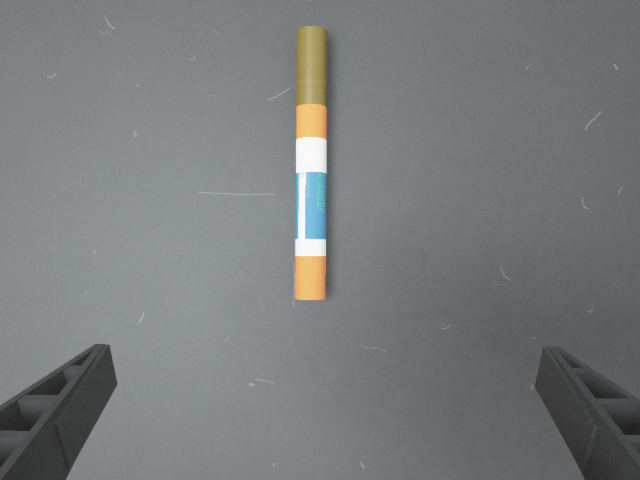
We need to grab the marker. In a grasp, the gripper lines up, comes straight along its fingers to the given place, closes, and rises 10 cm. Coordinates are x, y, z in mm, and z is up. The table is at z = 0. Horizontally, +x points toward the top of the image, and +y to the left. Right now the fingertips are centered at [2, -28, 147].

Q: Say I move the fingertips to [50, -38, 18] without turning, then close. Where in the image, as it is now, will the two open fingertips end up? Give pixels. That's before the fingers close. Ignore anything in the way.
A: [239, 208] and [451, 208]

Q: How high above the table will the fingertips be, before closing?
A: 18 mm

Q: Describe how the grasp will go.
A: A finger catches its edge, and pushes it aside.
